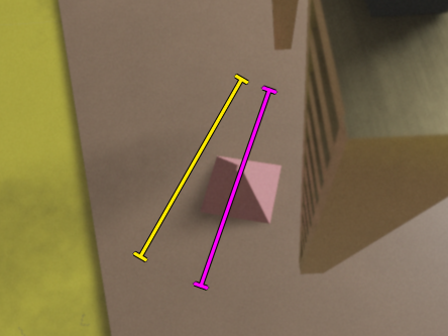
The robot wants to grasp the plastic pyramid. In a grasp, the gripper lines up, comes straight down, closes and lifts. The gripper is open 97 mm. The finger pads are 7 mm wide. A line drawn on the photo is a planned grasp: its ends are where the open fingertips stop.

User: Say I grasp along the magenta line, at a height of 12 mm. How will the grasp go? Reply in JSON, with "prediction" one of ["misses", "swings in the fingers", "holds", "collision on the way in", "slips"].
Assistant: {"prediction": "slips"}
